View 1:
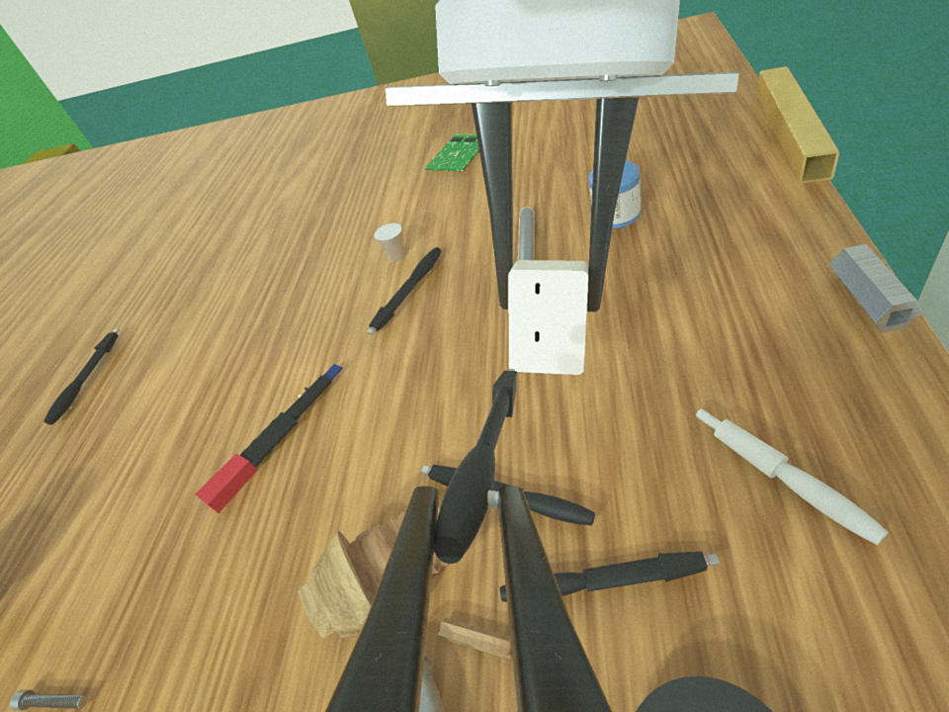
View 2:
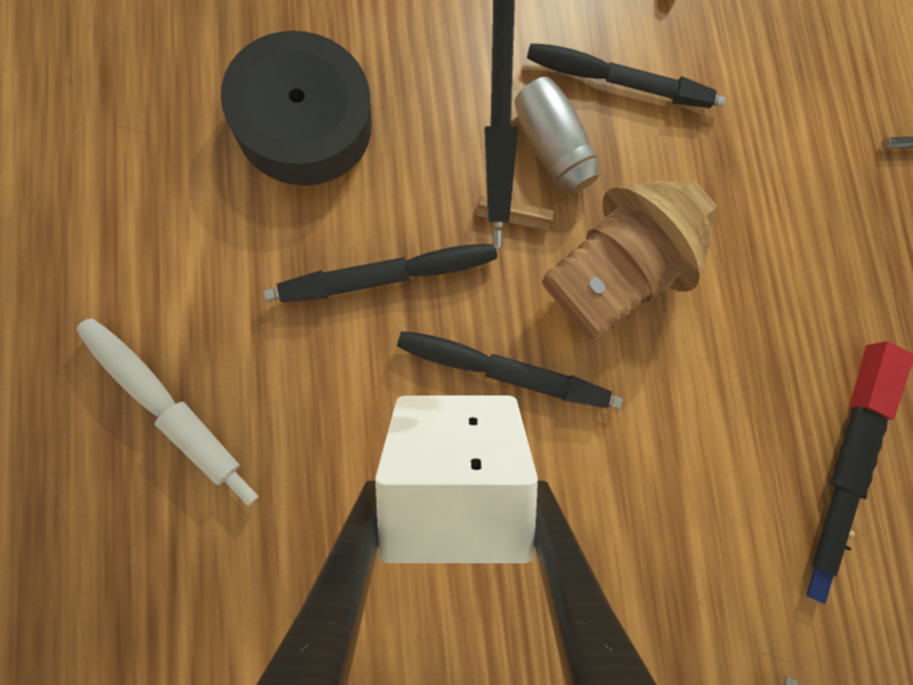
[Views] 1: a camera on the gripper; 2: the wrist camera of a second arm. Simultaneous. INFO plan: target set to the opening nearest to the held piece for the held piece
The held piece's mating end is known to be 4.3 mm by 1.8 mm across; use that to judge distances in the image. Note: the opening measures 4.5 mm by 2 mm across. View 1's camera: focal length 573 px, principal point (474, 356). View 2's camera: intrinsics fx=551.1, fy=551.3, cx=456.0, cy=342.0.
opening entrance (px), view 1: (537, 336)
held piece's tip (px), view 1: (512, 374)
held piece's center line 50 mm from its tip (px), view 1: (484, 451)
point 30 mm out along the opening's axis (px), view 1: (528, 368)
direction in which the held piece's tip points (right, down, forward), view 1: [0.19, -0.33, 0.92]
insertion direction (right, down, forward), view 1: [0.19, -0.37, 0.91]
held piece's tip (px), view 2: (497, 245)
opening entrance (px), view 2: (473, 421)
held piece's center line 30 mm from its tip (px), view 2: (501, 73)
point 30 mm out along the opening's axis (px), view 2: (474, 281)
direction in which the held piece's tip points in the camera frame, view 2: [0.00, 0.95, 0.33]
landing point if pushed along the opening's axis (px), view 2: (493, 422)
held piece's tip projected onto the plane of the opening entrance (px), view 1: (525, 334)
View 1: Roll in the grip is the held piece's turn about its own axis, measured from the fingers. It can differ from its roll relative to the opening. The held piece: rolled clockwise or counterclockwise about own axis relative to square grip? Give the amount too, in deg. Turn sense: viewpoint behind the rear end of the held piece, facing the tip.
0°
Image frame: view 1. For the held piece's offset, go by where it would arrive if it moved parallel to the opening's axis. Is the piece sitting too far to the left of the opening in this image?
Yes
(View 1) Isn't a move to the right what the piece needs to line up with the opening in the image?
Yes
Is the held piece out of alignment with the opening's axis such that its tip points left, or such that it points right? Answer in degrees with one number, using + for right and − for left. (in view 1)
1
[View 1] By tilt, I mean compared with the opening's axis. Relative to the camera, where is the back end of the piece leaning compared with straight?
Toward the camera
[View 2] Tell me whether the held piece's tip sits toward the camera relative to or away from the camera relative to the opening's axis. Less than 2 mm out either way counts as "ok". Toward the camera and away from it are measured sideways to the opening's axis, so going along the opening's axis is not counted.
ok
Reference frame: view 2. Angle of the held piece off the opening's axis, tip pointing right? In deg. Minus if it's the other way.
0
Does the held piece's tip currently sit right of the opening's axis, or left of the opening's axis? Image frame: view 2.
right
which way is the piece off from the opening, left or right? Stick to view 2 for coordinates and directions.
right
